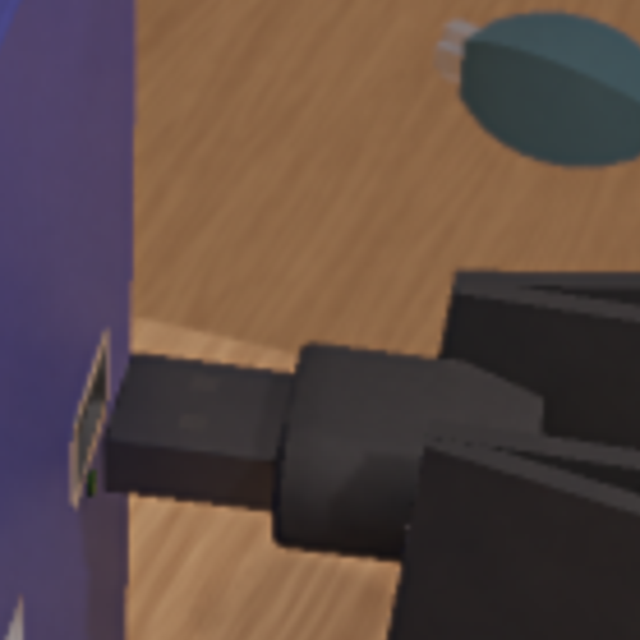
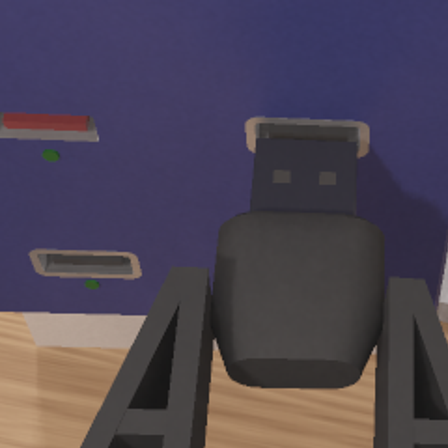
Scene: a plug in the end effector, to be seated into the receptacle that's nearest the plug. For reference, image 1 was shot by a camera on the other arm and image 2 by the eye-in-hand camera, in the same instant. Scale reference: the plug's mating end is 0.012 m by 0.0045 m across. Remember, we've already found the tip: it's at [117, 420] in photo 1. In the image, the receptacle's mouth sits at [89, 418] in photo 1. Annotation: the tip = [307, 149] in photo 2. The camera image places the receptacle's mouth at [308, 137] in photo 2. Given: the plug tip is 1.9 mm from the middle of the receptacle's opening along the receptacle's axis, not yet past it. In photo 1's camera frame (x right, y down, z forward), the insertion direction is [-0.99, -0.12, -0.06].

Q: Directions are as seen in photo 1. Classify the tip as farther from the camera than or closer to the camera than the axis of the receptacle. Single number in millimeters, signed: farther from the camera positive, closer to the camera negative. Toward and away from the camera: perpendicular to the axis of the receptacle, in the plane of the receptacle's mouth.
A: -0.1
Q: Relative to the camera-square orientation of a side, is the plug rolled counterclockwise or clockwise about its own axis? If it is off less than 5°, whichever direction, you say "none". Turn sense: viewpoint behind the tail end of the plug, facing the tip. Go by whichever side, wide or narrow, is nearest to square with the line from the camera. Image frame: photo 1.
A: counterclockwise
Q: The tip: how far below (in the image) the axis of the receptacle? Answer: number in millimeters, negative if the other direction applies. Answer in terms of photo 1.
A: -0.1
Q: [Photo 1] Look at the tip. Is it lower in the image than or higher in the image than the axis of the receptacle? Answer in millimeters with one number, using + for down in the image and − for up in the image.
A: -0.1
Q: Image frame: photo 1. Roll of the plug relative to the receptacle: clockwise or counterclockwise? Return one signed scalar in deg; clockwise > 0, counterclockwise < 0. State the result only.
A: 0
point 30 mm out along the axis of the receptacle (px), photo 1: [513, 473]
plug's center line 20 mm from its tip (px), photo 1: [399, 456]
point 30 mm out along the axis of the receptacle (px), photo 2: [295, 361]
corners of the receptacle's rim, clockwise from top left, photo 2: [254, 122], [360, 126], [359, 152], [256, 148]
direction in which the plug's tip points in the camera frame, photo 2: [-0.02, -0.84, 0.55]
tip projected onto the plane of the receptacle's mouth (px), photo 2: [308, 137]
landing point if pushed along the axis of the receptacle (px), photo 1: [89, 416]
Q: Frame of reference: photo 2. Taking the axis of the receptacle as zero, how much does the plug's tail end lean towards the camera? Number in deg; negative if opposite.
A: 0
